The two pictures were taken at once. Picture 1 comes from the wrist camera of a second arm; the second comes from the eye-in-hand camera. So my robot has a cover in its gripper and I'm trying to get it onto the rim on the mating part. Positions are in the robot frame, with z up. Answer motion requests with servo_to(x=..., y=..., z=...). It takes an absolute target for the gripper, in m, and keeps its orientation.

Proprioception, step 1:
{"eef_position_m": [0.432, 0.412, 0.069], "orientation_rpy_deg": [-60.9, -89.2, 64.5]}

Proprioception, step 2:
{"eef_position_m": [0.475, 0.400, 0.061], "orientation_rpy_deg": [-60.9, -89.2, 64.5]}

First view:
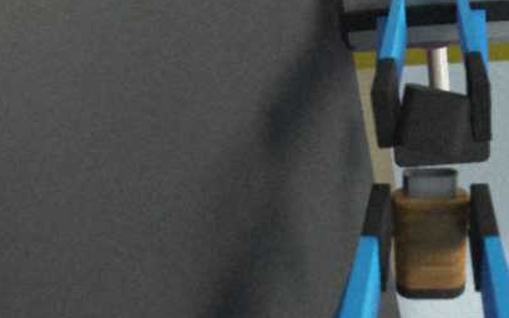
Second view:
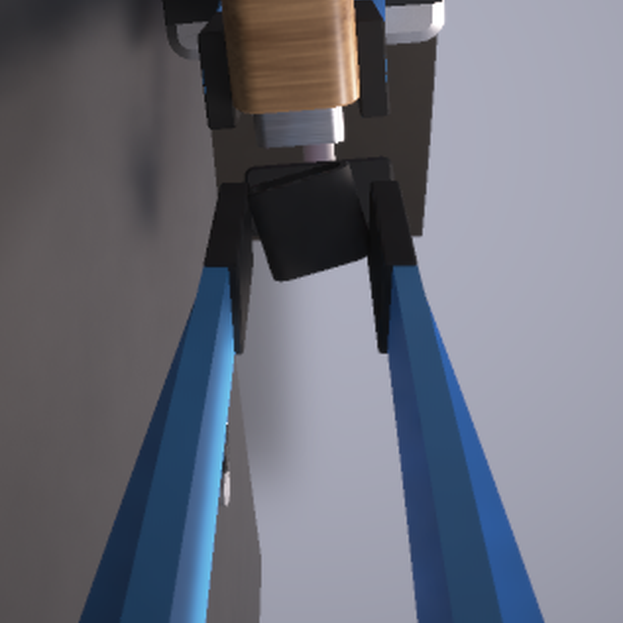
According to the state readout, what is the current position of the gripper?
[0.475, 0.400, 0.061]
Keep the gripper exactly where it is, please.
servo_to(x=0.475, y=0.400, z=0.061)
